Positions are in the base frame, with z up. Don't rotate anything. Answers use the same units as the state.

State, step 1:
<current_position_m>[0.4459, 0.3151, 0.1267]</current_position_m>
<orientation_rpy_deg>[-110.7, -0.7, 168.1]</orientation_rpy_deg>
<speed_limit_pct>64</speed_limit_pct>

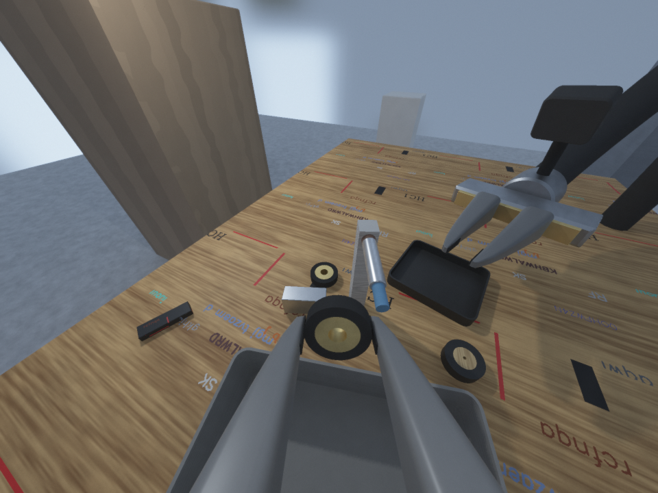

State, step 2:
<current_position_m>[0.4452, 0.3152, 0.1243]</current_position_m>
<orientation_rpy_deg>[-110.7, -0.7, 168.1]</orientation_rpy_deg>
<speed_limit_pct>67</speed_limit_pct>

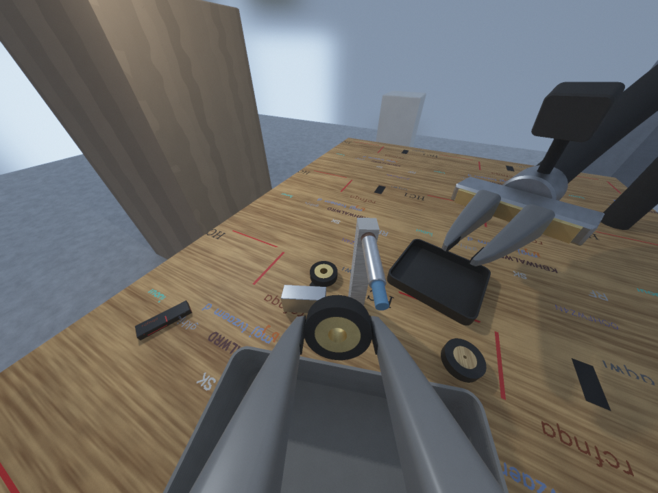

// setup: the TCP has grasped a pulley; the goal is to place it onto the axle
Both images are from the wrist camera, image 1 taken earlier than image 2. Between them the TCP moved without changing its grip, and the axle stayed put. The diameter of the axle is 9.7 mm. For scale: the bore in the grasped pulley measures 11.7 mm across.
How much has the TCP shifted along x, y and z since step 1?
[-0.0007, 0.0001, -0.0024]

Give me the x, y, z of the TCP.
[0.4452, 0.3152, 0.1243]

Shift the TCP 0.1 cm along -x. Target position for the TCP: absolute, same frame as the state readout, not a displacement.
[0.4442, 0.3152, 0.1243]
